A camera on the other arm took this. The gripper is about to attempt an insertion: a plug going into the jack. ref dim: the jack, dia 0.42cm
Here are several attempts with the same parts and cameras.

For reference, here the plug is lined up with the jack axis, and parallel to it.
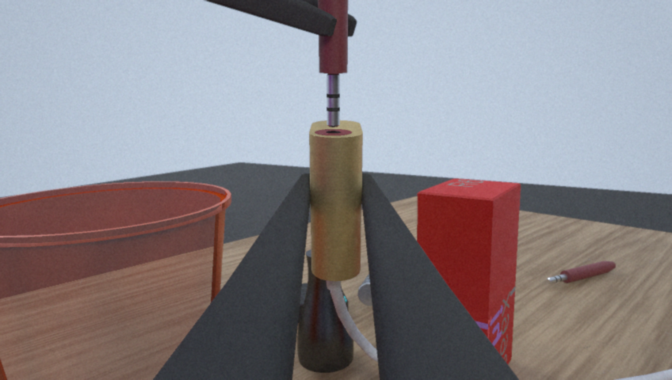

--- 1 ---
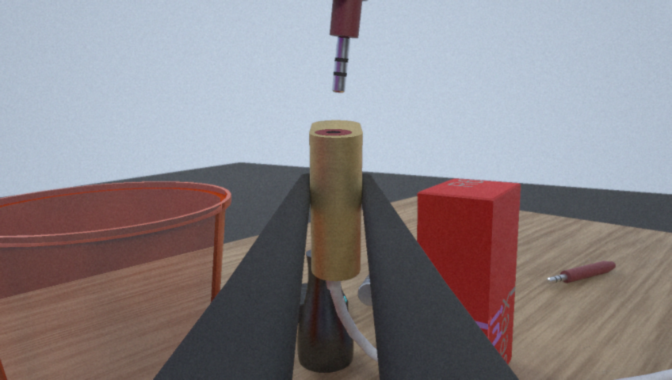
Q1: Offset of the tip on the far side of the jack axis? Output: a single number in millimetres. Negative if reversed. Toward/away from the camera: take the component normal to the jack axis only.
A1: -1

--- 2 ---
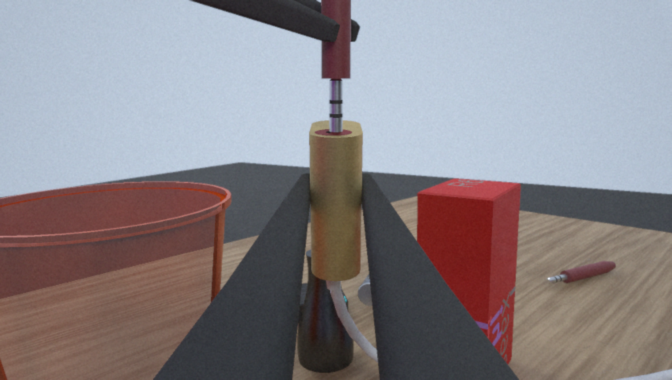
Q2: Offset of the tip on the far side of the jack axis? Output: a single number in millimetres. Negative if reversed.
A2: -3

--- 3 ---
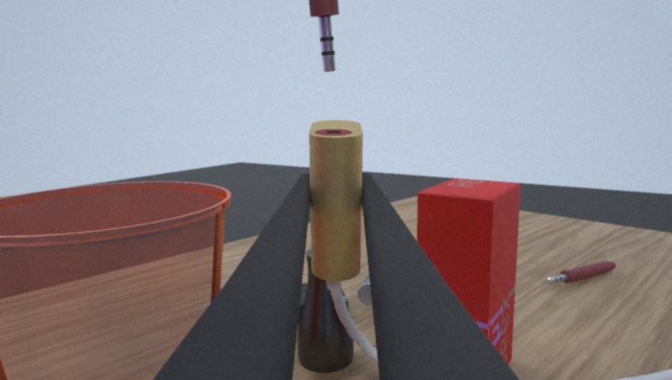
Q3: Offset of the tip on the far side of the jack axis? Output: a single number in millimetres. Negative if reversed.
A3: 3
